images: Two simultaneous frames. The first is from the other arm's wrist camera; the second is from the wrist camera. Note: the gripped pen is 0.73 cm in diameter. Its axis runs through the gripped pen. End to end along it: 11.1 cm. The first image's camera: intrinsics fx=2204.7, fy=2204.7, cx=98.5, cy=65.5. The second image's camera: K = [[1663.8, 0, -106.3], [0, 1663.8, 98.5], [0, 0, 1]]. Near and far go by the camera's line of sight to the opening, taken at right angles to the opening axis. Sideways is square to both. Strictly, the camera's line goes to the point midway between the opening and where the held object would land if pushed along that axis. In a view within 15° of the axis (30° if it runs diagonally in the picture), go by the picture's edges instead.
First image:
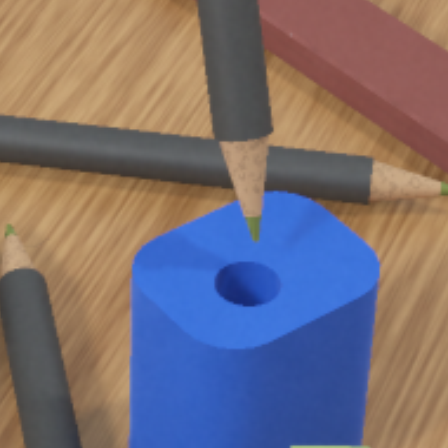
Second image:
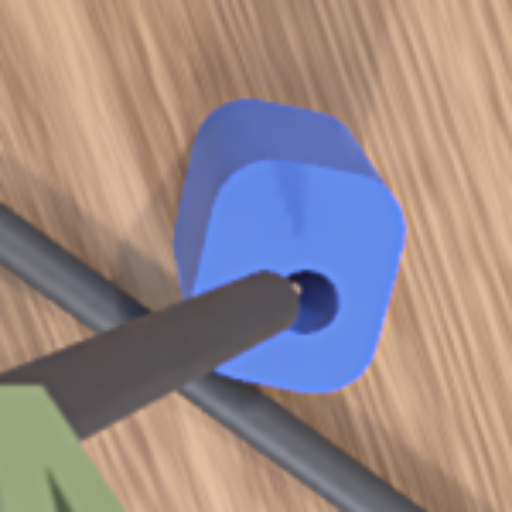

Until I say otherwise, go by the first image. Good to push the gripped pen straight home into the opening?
No. Tilt the gripped pen's back end 9.6 degrees right and 22.3 degrees closer to the camera, pivoting on its leading end. Shift the gripped pen 0.7 mm left and 3.4 mm closer to the camera. Then guide it straight in.
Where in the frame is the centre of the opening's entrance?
[247, 283]
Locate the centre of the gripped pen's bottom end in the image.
[256, 241]
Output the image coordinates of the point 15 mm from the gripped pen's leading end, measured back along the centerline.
[242, 123]
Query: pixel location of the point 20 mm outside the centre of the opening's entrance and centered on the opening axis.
[254, 154]
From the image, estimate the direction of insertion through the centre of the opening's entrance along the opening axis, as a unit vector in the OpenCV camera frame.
[0.00, 0.81, 0.59]
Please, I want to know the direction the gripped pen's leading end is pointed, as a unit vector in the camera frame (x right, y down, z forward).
[0.13, 0.97, 0.22]
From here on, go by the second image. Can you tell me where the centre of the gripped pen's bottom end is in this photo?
[297, 288]
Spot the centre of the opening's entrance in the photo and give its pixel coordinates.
[305, 302]
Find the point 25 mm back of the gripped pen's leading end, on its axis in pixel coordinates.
[238, 316]
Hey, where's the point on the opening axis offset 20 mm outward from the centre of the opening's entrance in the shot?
[329, 364]
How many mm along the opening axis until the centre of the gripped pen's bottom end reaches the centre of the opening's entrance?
3.9 mm
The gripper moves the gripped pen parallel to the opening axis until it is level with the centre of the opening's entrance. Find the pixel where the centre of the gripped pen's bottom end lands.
[293, 277]
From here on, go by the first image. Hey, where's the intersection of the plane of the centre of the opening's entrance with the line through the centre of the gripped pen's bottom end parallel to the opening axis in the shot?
[254, 265]
